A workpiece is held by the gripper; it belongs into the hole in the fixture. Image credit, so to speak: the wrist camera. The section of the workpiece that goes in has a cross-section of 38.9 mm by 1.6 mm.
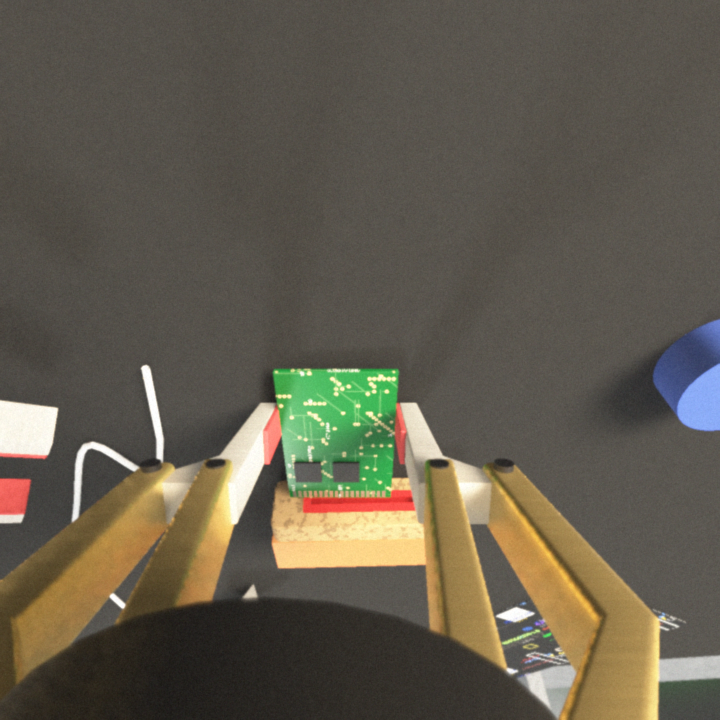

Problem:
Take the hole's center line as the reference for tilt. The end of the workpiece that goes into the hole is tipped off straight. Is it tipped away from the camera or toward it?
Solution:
toward
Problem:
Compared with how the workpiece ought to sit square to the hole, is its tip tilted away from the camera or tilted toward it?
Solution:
Toward it
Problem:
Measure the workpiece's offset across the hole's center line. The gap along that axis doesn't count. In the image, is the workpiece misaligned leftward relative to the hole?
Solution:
Yes
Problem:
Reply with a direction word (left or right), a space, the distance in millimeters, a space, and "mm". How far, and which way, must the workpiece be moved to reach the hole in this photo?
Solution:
right 8 mm
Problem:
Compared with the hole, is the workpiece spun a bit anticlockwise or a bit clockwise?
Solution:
clockwise
